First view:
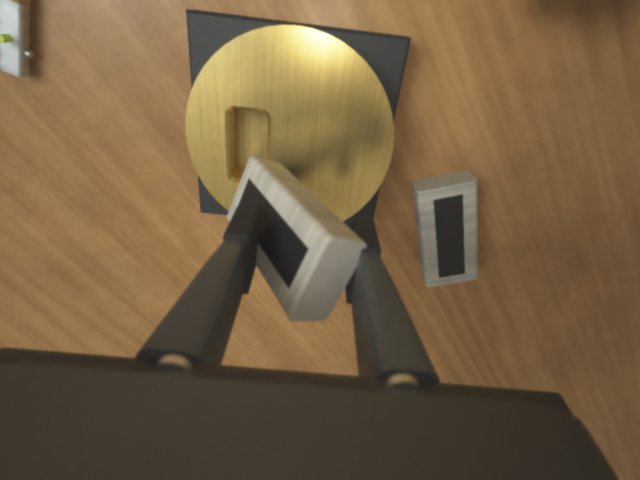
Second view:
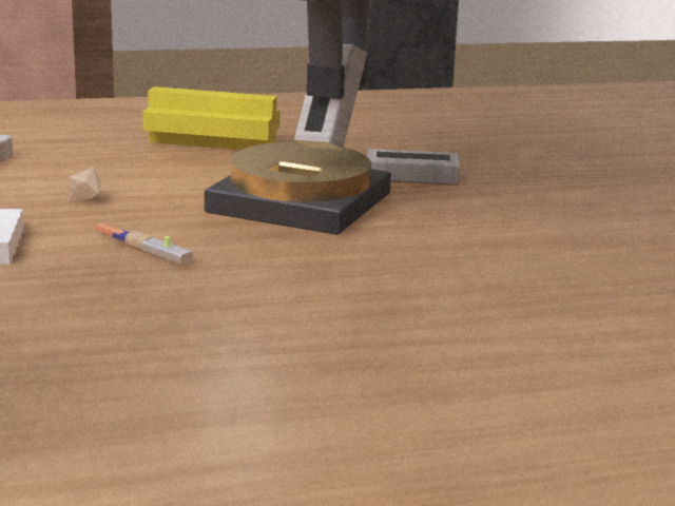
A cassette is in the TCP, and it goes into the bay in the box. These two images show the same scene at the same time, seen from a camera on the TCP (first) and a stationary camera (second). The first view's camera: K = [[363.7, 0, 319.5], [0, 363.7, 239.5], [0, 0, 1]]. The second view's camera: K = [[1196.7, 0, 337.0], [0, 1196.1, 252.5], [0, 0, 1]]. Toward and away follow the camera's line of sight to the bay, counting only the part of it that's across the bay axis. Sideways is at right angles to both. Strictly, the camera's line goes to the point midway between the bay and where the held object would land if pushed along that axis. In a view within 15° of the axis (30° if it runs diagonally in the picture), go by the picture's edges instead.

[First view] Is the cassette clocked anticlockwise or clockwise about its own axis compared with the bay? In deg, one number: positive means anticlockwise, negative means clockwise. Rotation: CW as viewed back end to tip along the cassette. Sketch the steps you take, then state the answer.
Across its tip, its midline runs from (242, 222) to (267, 159)
Matched to the bay, that would run from (253, 222) to (255, 157)
So it's rolled about 21° clockwise
=> -21
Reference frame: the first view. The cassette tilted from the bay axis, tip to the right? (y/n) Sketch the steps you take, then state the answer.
Tip at (254, 192)
50 mm back along its center line: (321, 275)
If it were straight, that would be at (219, 277)
The difference has a component of 91.9 px to the right
At about 3.94 px/mm, that's 91.9 / 3.94 = 23.3 mm
Its back end leans asin(23.3 / 50) = 28° that way, so its tip points to the left
=> no
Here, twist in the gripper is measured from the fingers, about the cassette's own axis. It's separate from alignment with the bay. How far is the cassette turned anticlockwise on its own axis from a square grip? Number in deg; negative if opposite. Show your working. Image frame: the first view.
Across its tip, its midline runs from (242, 222) to (267, 159)
Square in the fingers, that would run from (254, 222) to (254, 157)
So it's rolled about 21° clockwise
=> -21
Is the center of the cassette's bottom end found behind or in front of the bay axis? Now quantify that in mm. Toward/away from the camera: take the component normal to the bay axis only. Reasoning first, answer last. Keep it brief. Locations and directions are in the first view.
The first view: tip at (254, 192), bay at (247, 147)
The second view: tip at (318, 144), bay at (294, 168)
Let g be the gap along the axis, d the offset away from the first view's camera, and s the offset to the right in the first view
s ≈ 8.9 mm
In the first view it looks 12.0 mm out along the axis: 0.35 g + 0.93 d - 0.08 s = 12.0
In the second view it looks 13.1 mm out along the axis: 0.96 g - 0.21 d + 0.2 s = 13.1
Solving: g = 13.7 mm, d = 8.5 mm
=> 8.5 mm behind
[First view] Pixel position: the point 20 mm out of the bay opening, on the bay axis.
(236, 166)
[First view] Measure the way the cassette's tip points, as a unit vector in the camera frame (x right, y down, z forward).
[-0.48, -0.53, 0.70]
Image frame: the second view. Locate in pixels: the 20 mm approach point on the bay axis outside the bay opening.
(295, 132)
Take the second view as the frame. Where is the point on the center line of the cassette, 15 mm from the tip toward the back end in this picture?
(325, 117)
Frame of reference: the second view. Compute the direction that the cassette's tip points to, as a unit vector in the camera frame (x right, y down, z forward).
[-0.24, 0.96, -0.11]
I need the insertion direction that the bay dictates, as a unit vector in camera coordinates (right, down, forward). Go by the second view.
[-0.03, 0.93, 0.35]
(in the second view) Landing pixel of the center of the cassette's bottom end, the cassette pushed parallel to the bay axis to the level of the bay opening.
(317, 169)
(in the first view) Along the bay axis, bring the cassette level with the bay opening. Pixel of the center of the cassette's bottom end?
(260, 177)
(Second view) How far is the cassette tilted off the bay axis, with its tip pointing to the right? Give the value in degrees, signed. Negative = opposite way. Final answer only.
-13
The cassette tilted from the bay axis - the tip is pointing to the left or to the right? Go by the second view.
left
